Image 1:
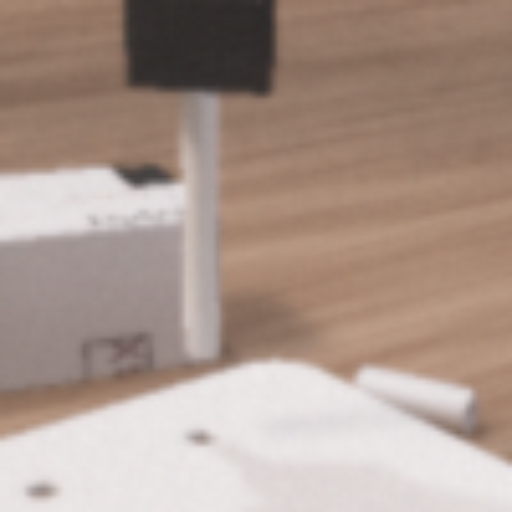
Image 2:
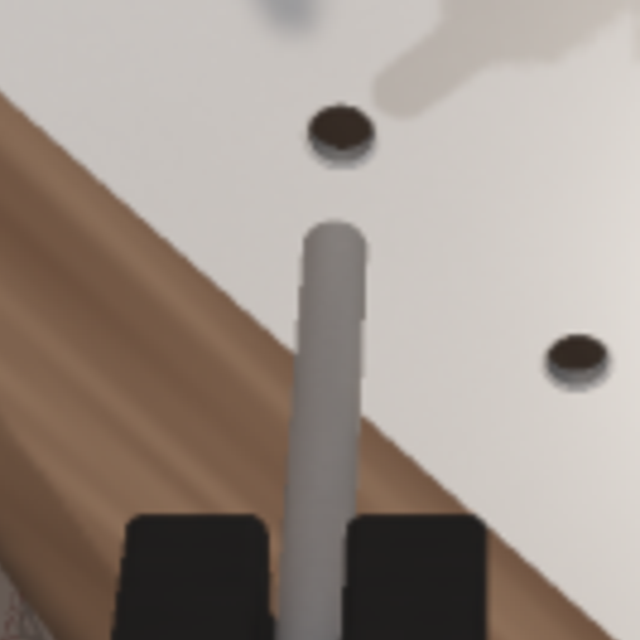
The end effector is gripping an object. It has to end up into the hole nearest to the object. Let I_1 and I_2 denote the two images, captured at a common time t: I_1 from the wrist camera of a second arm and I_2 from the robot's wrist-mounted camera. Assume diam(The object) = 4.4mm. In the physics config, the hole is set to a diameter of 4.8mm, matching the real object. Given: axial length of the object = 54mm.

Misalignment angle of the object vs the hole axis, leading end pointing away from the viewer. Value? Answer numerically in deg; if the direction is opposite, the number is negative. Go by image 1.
0

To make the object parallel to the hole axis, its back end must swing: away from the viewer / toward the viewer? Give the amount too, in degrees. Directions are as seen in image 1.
0 degrees
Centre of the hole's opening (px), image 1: (202, 435)
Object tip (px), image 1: (202, 351)
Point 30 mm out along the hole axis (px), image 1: (200, 235)
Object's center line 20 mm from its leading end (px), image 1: (200, 214)
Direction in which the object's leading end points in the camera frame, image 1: [-0.08, 0.87, 0.49]
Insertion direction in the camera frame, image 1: [-0.08, 0.87, 0.49]
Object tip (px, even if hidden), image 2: (335, 242)
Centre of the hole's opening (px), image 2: (341, 137)
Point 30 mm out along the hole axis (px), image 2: (325, 398)
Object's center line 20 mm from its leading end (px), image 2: (324, 428)
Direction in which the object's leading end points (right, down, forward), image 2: [0.00, -0.66, 0.75]
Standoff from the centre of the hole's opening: 13.1 mm
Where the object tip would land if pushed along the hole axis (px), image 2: (341, 136)
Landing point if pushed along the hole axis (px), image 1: (203, 436)
